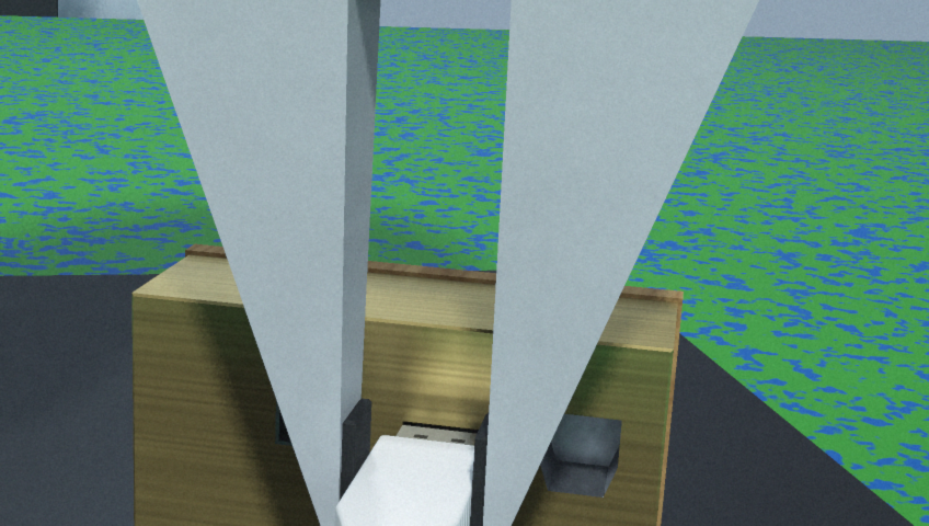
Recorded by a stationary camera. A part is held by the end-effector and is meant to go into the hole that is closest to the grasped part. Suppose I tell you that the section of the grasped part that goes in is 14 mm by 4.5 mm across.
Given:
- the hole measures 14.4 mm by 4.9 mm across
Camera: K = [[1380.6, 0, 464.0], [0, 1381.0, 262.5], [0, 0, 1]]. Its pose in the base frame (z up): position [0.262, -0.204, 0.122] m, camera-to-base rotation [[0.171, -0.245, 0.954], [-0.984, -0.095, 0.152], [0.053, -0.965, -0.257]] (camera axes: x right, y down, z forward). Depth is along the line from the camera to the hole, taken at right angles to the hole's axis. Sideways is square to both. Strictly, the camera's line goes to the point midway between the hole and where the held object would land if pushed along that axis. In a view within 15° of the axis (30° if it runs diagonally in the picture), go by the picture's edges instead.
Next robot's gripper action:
It's lined up and straight, so guide it straight in.
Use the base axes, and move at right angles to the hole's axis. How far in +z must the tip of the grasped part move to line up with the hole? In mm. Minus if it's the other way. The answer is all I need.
0.0
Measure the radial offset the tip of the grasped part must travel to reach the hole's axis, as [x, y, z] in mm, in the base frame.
[0.0, 0.0, 0.0]
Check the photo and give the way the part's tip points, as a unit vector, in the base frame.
[1.00, 0.00, 0.00]
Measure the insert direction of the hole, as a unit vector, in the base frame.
[1.00, 0.00, 0.00]
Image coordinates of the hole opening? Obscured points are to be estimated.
[444, 439]
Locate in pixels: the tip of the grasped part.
[443, 442]
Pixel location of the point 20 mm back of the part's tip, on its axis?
[419, 490]
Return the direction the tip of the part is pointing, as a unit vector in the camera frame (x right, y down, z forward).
[0.17, -0.24, 0.95]
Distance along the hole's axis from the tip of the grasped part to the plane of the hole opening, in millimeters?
1.0 mm
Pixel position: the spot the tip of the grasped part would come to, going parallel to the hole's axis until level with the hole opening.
[444, 439]
